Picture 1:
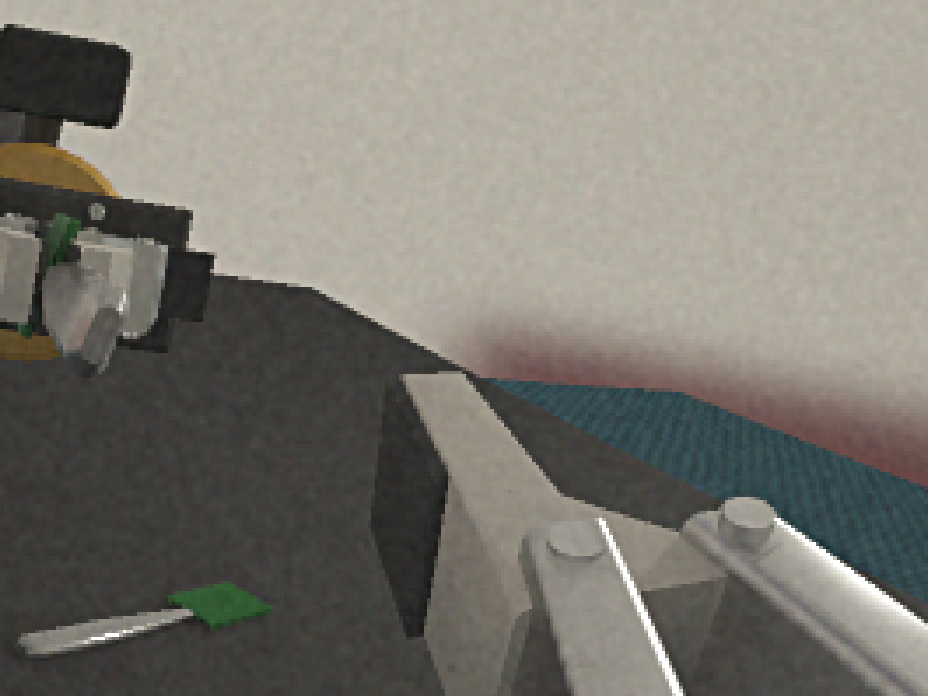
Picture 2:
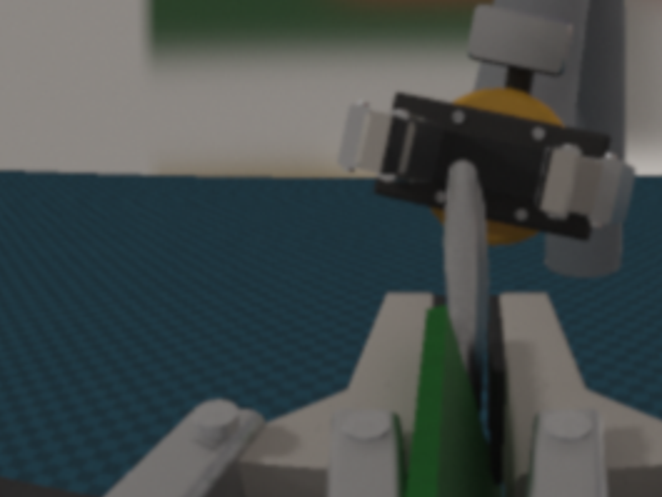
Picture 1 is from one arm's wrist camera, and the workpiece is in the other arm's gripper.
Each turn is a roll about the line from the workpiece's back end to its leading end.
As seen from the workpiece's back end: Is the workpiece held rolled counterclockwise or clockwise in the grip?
counterclockwise
